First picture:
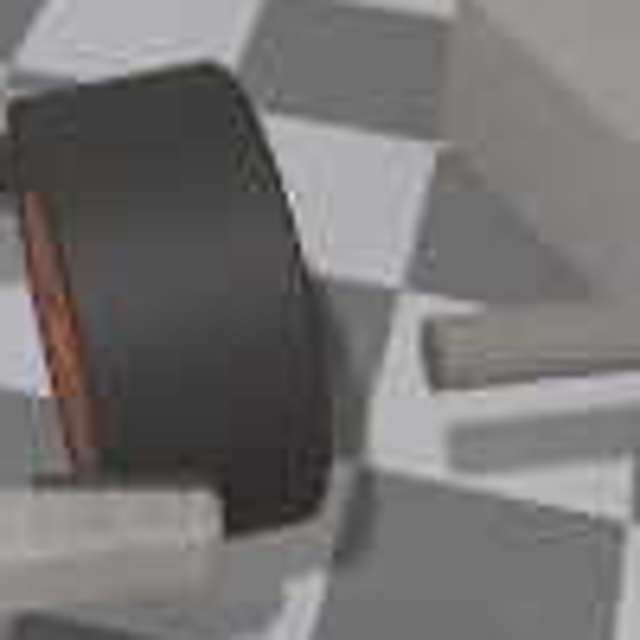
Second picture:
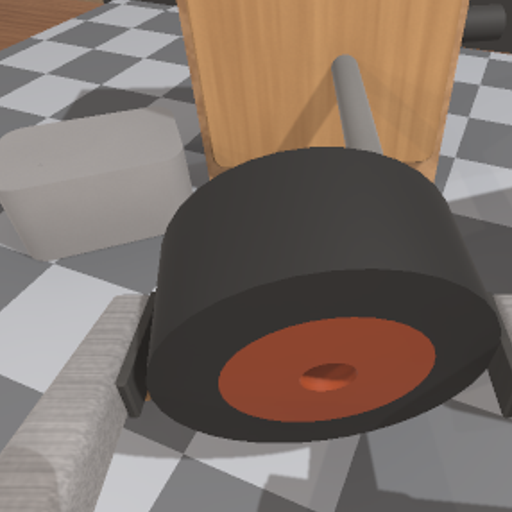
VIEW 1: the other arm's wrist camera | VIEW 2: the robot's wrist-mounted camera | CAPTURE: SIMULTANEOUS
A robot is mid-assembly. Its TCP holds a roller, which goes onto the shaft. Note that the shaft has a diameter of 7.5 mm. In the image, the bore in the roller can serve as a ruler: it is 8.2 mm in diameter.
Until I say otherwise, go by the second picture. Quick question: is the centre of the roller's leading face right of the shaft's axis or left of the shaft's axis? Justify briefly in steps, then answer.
Leading end at (310,259), shaft at (375,199)
Gap along the axis ≈ 14.1 mm
Pushed straight on, it lands at (307,206)
Its miss has a component of 68.4 px left
Scale that way ≈ 5.27 px/mm
Offset = 68.4 / 5.27 = 13.0 mm
Answer: Left

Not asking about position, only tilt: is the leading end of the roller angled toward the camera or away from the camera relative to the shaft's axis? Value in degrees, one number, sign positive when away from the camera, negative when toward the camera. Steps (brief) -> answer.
If it were straight, the roller would be seen about 45° from end-on
It's seen about 51° from end-on
Its tail end leans 51 - 45 = 6° away from the camera, so its leading end points toward the camera
Answer: -6
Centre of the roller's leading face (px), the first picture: (261,287)
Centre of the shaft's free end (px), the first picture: (431,354)
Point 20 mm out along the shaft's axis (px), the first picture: (232,375)
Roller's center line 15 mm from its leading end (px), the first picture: (119,318)
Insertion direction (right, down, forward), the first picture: [0.99, -0.09, 0.14]
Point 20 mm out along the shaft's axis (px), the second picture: (393,277)
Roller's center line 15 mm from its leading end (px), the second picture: (322,337)
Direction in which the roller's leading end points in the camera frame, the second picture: [-0.13, -0.73, 0.67]
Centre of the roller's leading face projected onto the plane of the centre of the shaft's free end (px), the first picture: (395,274)

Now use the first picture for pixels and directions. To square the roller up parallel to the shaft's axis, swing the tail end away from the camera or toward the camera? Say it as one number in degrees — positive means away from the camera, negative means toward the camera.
-1
